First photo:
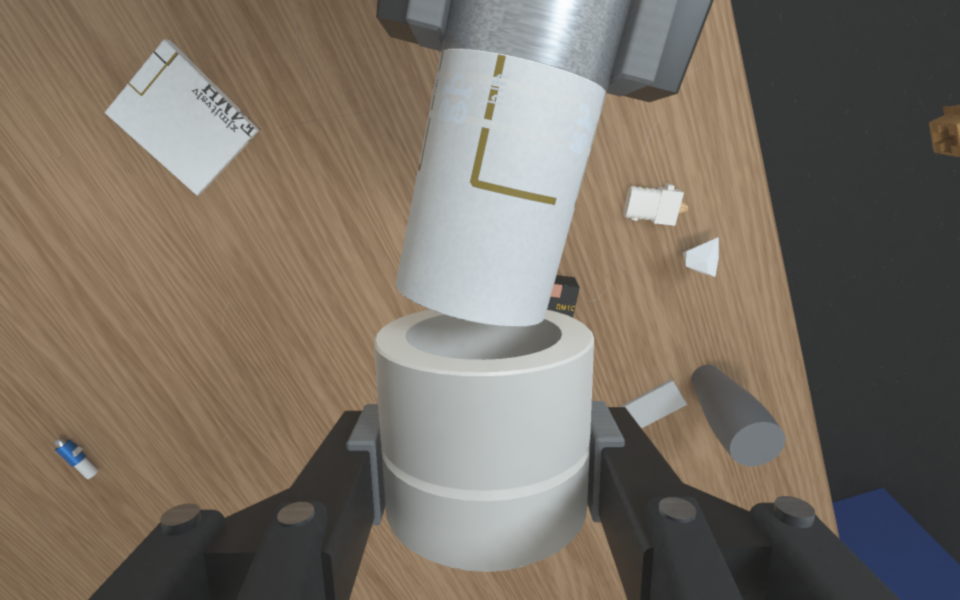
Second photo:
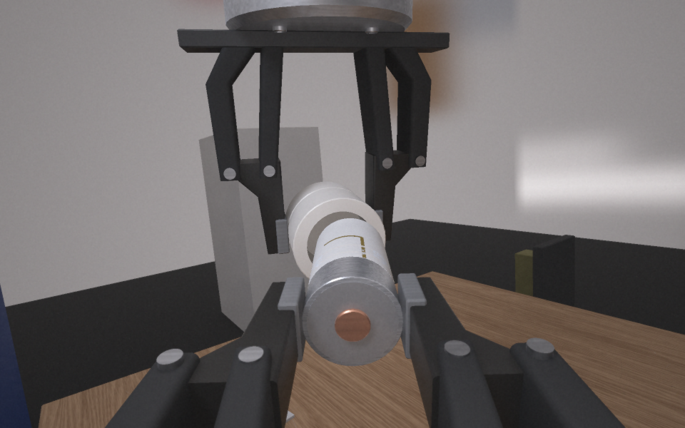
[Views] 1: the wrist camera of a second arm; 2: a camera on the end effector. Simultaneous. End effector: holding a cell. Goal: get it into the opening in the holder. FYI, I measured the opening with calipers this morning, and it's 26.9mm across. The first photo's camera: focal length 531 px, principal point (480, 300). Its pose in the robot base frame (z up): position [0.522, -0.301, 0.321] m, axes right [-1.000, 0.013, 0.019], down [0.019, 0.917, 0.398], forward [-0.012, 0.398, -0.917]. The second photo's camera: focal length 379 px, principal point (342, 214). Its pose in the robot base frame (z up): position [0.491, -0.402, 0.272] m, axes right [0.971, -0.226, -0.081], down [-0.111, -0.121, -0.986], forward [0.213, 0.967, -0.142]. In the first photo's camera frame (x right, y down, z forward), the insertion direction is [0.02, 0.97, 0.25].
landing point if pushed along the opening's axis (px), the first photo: (470, 330)
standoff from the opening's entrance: 5 mm
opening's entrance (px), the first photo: (483, 331)
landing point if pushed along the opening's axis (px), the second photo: (346, 245)
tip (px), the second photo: (350, 250)
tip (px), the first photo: (470, 300)
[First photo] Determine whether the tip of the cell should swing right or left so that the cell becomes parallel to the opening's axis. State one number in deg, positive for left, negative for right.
-14
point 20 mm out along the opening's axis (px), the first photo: (481, 215)
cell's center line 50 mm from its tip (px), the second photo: (352, 323)
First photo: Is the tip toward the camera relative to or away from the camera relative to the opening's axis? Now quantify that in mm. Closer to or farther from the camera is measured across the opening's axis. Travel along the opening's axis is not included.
away, 1 mm
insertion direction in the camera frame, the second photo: [-0.24, -0.27, 0.93]
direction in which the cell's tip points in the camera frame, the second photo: [0.01, -0.28, 0.96]
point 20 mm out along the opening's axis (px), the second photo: (354, 264)
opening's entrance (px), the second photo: (340, 244)
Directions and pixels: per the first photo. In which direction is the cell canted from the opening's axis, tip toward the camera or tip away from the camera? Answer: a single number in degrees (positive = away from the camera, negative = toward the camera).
1
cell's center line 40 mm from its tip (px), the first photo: (528, 53)
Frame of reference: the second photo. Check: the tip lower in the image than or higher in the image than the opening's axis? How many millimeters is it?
lower, 1 mm
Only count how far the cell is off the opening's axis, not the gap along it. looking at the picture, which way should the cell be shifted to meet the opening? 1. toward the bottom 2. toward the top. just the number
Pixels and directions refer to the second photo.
2
